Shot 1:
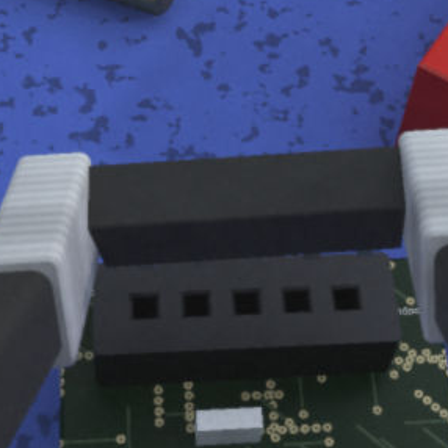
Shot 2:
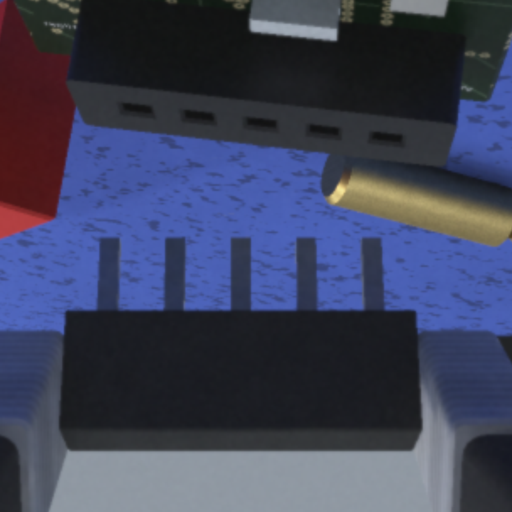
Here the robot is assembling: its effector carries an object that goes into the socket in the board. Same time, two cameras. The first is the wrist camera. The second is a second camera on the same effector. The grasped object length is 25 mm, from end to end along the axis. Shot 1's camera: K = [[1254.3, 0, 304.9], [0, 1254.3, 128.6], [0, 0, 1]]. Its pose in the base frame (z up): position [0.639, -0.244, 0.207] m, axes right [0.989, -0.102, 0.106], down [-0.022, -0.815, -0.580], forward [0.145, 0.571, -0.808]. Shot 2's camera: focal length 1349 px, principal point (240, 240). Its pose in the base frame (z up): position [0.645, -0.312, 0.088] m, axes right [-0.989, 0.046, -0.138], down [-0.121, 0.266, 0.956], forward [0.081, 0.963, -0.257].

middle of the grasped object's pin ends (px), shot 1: (256, 255)
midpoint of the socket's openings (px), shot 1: (246, 301)
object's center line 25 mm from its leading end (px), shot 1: (245, 186)
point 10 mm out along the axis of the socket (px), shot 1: (251, 270)
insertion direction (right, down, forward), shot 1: [-0.11, 0.58, 0.81]
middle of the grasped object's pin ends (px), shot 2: (240, 241)
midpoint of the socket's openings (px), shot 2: (260, 124)
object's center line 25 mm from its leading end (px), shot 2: (240, 439)
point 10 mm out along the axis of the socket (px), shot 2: (250, 200)
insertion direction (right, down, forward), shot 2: [0.14, -0.96, 0.26]
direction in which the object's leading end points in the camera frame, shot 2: [0.00, -0.92, 0.40]
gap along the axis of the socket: 15.5 mm
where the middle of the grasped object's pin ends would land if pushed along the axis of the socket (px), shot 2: (257, 123)
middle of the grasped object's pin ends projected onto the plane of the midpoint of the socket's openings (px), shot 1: (249, 304)

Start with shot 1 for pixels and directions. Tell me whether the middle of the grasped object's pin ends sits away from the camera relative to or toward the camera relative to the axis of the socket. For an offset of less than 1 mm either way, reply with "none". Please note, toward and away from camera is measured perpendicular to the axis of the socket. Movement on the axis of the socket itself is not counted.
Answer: none

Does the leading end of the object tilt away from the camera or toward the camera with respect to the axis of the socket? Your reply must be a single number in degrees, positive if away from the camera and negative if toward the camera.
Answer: 10

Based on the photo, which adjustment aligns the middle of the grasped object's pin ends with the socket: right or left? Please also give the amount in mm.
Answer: left, 0.5 mm

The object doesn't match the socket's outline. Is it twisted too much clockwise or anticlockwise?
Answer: clockwise

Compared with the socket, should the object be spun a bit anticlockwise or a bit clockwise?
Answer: anticlockwise

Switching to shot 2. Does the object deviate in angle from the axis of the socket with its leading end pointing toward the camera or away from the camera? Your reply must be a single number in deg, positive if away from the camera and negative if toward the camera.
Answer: 9

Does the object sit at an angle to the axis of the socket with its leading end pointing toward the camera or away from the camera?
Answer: away
